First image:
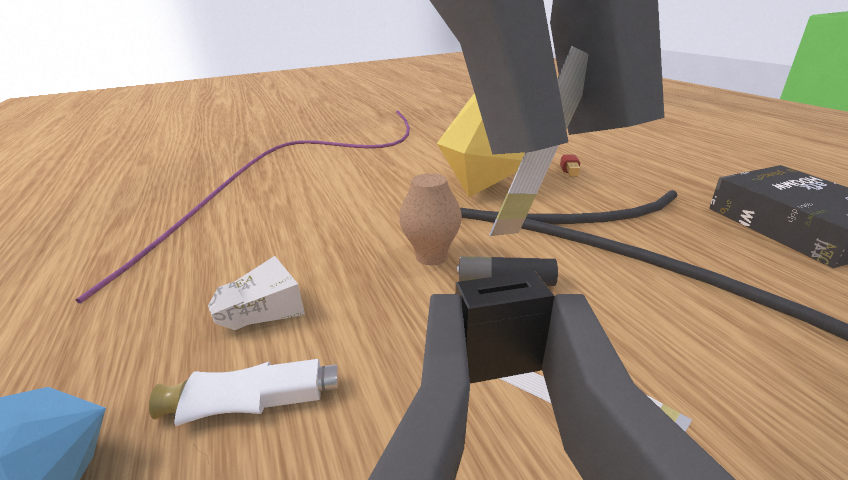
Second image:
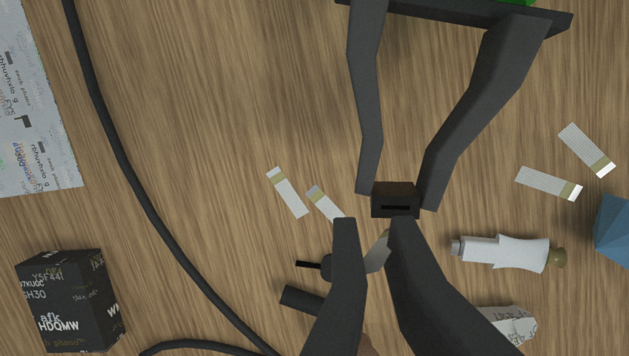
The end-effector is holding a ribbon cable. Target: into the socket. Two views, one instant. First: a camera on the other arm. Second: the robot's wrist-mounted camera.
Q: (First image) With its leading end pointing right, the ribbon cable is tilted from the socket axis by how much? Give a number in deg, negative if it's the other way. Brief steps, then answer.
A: Leading end at (504, 234)
30 mm back along its center line: (564, 100)
If it were straight, that would be at (516, 94)
The difference has a component of 49.9 px right
At about 5.42 px/mm, that's 49.9 / 5.42 = 9.2 mm
Its tail end leans asin(9.2 / 30) = 18° that way, so its leading end points left
Answer: -18
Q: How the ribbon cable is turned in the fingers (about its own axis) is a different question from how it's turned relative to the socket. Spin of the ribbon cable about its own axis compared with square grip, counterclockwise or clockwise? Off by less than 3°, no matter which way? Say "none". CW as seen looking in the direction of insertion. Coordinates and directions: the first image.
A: counterclockwise
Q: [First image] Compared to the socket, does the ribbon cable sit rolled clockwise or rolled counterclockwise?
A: counterclockwise
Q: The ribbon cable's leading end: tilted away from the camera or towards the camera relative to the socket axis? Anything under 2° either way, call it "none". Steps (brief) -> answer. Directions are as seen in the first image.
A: If it were straight, the ribbon cable would be seen about 61° from end-on
It's seen about 70° from end-on
Its tail end leans 70 - 61 = 9° away from the camera, so its leading end points towards the camera
Answer: towards
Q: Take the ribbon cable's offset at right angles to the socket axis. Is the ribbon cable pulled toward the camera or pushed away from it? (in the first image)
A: pushed
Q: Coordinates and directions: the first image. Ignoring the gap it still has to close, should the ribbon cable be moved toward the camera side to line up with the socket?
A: Yes
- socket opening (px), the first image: (503, 287)
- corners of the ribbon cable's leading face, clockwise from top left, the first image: (489, 235), (517, 232), (518, 233), (490, 236)
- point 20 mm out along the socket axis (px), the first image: (511, 209)
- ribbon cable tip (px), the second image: (397, 225)
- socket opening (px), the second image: (395, 207)
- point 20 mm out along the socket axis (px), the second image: (400, 226)
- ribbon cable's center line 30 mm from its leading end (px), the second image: (373, 260)
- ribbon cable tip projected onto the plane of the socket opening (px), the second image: (394, 213)
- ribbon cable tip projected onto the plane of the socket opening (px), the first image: (500, 280)
